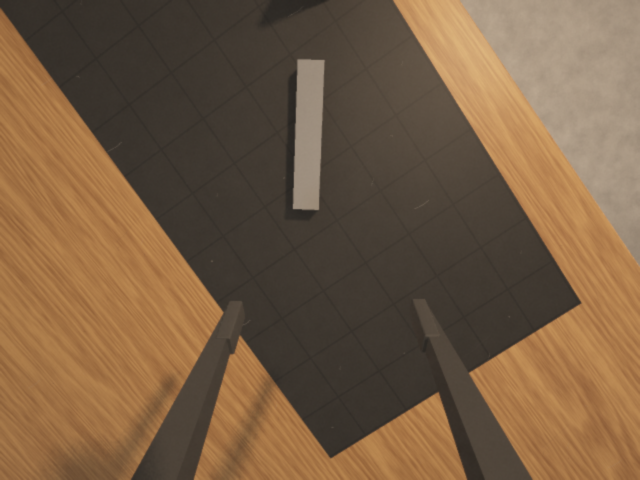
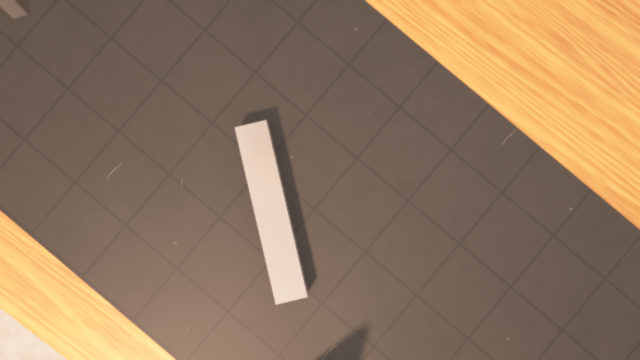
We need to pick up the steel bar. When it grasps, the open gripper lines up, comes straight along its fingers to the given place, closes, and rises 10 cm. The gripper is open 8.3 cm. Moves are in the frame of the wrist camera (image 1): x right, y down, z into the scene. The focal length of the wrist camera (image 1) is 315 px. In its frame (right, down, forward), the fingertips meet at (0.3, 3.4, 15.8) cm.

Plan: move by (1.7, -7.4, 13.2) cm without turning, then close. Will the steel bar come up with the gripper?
No
